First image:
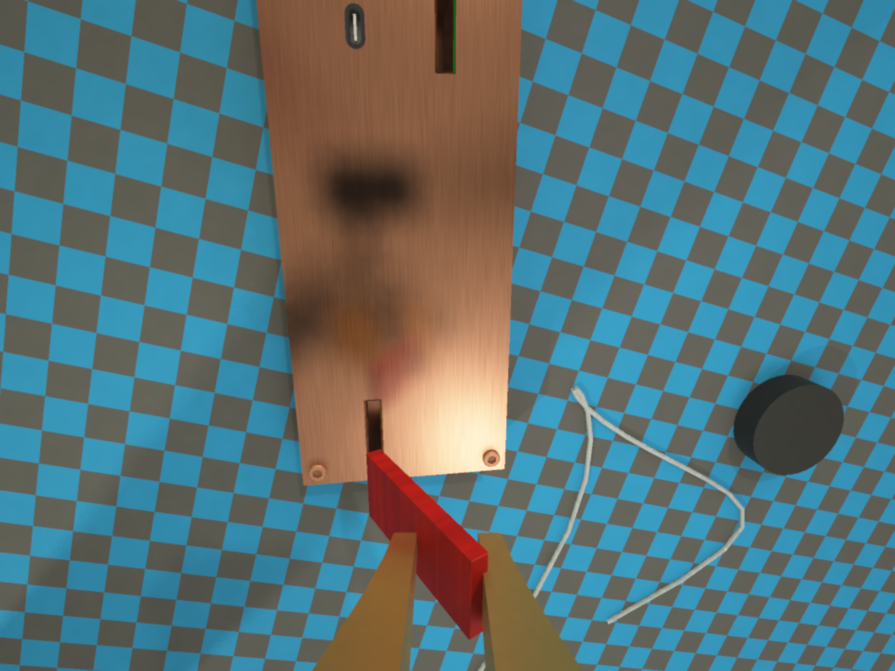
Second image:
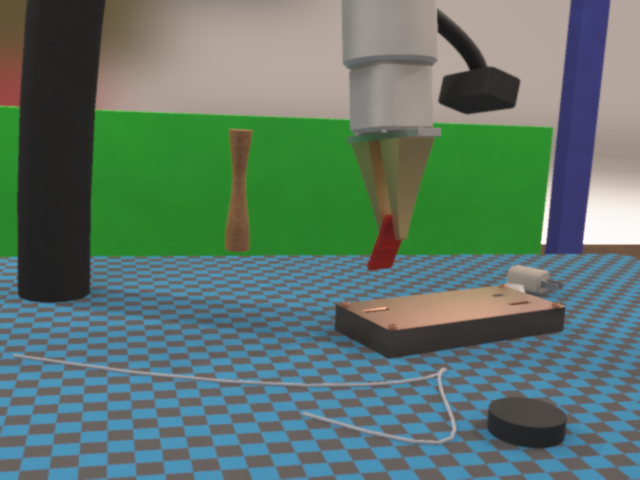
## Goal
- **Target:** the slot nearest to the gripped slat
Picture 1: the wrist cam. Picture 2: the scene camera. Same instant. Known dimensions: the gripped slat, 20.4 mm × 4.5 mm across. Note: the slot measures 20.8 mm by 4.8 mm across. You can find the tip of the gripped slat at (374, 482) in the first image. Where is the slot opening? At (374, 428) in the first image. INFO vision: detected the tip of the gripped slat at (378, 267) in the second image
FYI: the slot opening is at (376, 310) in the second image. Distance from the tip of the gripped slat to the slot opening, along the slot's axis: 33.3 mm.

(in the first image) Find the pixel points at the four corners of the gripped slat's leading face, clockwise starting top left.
(365, 453), (380, 448), (382, 509), (368, 515)
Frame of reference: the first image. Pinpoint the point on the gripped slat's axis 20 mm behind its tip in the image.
(409, 520)
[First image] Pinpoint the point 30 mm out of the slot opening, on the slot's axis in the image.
(374, 475)
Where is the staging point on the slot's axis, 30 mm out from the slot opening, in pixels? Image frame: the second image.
(378, 272)
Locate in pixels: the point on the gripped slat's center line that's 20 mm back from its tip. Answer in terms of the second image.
(386, 247)
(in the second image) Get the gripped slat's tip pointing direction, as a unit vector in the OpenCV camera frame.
[-0.25, 0.80, 0.54]
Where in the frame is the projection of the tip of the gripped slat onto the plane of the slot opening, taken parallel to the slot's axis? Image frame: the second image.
(376, 310)
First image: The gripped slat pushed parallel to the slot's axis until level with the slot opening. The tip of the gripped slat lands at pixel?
(374, 428)
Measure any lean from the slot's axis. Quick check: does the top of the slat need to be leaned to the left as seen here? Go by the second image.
Yes.
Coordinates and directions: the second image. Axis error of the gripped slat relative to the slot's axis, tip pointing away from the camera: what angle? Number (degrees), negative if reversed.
22
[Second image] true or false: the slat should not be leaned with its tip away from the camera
true
